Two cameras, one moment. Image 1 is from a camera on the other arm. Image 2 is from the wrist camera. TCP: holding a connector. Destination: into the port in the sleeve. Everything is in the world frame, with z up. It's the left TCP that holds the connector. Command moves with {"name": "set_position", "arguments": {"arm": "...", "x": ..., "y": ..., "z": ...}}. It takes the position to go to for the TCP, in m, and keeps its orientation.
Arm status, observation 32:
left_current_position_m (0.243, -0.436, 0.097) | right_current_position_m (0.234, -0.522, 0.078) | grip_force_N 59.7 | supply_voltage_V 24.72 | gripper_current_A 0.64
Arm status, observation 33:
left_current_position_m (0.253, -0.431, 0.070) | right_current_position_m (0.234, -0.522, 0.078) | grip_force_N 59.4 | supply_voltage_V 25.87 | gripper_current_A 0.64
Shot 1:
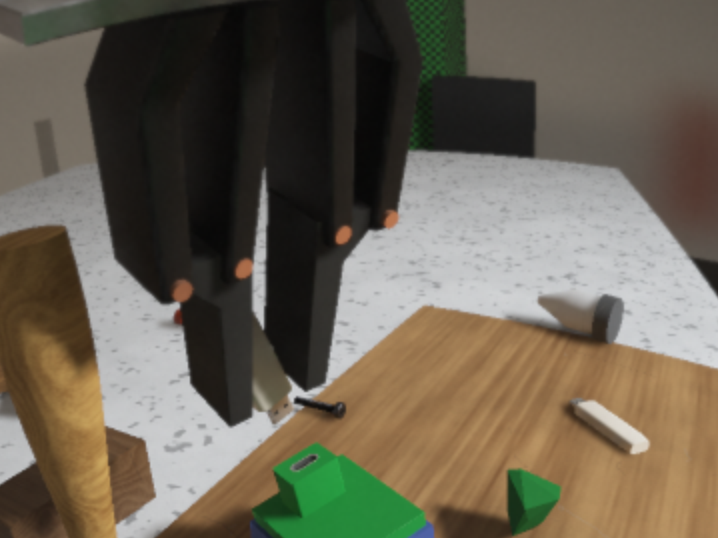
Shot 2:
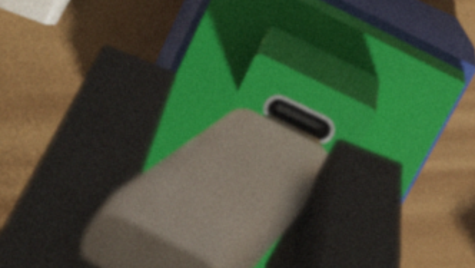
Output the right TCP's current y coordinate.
-0.522
